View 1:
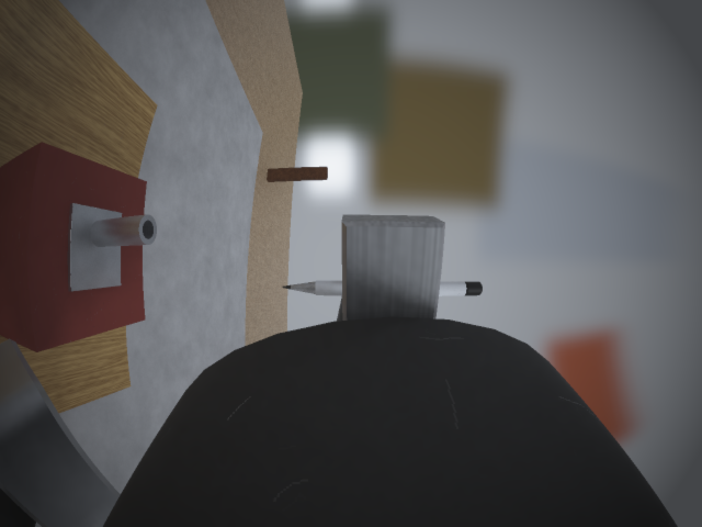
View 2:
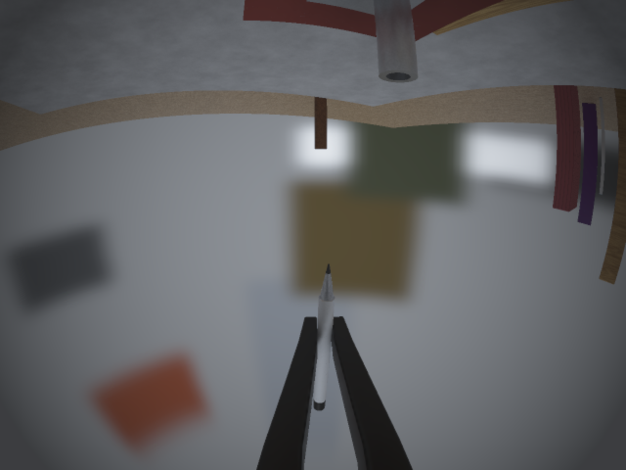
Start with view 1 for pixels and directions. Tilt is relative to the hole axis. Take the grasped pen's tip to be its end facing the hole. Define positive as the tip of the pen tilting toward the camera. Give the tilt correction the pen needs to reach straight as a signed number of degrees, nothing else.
-2
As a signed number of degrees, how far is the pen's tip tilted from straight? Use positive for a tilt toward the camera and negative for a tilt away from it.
+2°
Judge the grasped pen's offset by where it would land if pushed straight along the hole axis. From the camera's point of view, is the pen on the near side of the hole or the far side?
The far side.
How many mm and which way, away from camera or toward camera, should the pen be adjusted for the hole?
2 mm toward the camera.
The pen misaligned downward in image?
Yes
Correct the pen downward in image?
No
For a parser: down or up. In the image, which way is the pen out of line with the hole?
down
